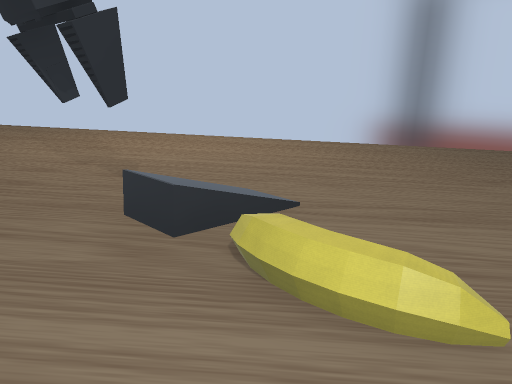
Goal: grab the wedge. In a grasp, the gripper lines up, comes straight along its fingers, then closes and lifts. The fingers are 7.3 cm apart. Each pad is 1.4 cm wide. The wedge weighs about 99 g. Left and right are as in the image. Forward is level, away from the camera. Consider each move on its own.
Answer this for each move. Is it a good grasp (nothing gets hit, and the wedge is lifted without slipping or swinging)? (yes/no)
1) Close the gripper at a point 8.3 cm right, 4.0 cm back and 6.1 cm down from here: yes
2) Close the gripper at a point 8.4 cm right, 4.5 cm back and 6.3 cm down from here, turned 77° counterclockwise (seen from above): no
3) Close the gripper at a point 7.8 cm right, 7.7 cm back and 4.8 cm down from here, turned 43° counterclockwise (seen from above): no
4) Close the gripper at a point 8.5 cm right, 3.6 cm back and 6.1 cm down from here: yes
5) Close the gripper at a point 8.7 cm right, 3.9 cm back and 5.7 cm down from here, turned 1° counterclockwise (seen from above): yes
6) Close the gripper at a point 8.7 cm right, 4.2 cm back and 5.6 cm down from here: yes
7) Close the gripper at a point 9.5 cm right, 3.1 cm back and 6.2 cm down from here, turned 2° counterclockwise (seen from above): yes
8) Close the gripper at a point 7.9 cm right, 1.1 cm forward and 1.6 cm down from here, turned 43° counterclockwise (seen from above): no
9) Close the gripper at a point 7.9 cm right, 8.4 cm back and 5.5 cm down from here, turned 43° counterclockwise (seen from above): no
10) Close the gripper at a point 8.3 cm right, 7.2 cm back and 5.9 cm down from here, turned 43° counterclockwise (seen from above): no
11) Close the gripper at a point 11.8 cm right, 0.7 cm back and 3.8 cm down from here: no
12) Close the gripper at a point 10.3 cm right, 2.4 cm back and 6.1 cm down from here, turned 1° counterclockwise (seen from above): yes
